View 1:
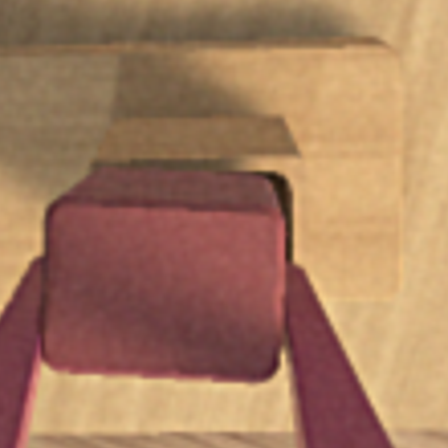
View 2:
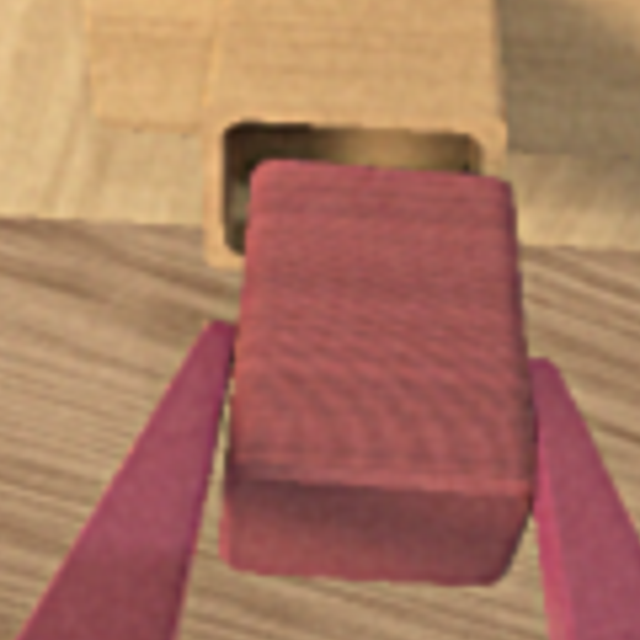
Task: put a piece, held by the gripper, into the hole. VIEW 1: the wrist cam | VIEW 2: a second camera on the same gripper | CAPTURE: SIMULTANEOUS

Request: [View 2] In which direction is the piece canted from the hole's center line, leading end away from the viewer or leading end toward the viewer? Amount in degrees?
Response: Toward, 7 degrees
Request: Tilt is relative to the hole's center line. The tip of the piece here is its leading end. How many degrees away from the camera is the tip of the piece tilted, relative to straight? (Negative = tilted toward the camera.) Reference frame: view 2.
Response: -7°
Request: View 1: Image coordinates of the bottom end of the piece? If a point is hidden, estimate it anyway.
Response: (177, 239)
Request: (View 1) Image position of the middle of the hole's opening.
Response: (198, 240)
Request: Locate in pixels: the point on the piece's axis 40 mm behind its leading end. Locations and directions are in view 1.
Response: (162, 285)
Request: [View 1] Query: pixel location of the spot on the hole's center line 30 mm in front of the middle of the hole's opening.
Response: (197, 296)
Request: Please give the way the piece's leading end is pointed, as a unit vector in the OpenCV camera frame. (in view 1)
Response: [0.07, 0.03, 1.00]
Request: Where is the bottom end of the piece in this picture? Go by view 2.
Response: (376, 221)
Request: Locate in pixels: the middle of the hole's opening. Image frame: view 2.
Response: (349, 197)
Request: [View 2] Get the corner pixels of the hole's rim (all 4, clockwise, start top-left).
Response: (219, 118), (487, 133), (469, 270), (223, 256)
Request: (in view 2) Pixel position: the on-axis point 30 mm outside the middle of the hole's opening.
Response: (338, 376)
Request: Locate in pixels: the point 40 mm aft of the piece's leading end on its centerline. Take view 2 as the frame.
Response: (373, 504)
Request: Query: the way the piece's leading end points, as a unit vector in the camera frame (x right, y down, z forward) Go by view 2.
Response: [0.01, -0.70, 0.71]
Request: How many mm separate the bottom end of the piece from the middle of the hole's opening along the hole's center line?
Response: 3.0 mm
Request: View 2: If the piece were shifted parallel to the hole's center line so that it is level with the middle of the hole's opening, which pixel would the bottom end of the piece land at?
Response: (377, 205)
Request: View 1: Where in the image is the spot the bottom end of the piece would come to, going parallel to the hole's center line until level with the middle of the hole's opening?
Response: (177, 234)
